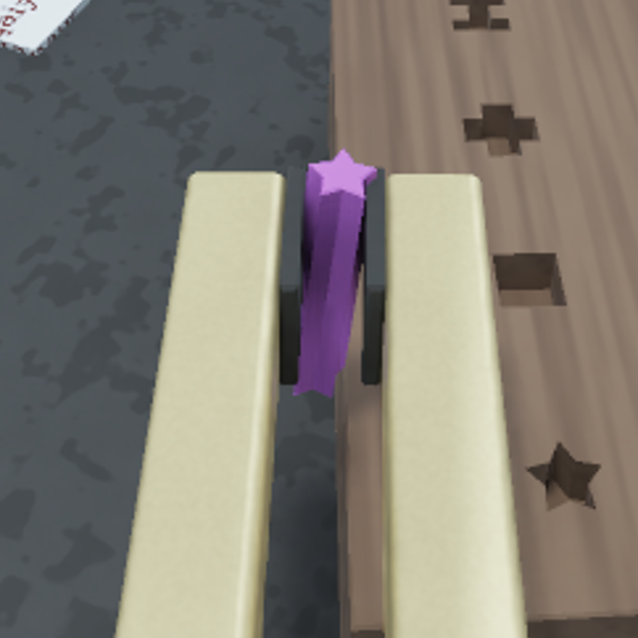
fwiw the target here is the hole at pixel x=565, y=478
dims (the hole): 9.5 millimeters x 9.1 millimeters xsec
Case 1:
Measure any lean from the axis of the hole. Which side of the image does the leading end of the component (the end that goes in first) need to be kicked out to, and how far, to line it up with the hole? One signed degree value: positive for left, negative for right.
-4.8°
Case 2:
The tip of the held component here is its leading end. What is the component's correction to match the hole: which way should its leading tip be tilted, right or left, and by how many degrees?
Right, 4.8 degrees
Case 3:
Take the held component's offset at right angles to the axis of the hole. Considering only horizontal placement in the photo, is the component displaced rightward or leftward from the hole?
It's displaced leftward.
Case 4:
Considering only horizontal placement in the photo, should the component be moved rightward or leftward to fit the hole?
It should be moved rightward.
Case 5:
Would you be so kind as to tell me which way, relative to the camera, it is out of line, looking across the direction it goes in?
Away from the camera
